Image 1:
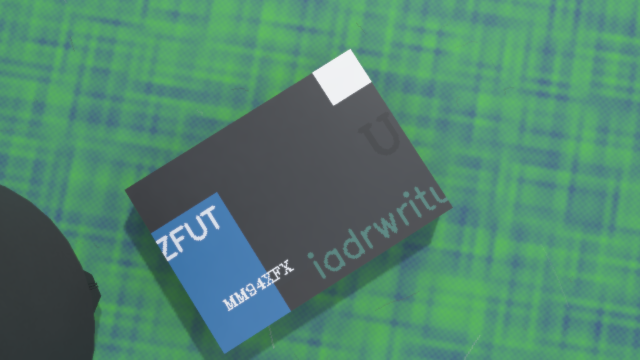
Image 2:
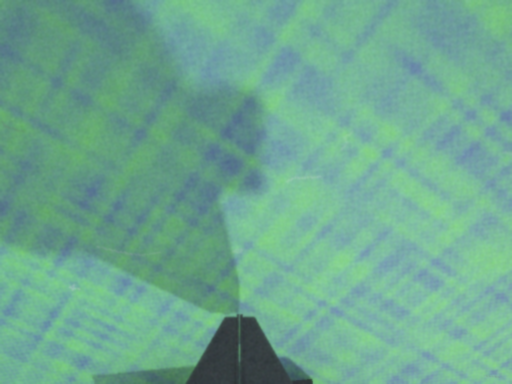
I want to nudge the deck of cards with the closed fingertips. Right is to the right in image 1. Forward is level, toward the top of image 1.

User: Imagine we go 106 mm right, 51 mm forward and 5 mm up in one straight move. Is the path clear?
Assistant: No
